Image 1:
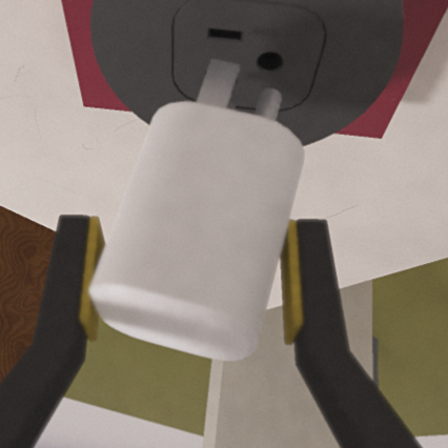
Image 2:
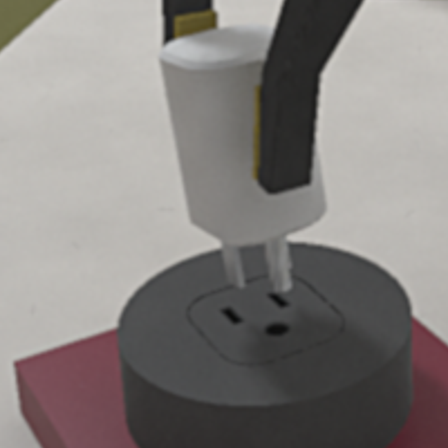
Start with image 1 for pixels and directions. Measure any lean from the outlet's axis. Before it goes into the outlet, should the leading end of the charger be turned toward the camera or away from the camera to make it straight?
away

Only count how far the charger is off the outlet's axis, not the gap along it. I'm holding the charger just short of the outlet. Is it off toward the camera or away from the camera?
It's off toward the camera.

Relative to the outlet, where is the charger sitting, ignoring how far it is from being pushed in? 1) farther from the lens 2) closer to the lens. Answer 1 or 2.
2

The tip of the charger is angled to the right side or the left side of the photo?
It is angled to the right side.

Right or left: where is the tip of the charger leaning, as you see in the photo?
right

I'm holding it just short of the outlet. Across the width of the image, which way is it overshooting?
To the right.

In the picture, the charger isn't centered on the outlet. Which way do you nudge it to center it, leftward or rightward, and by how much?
Leftward, 1.0 mm
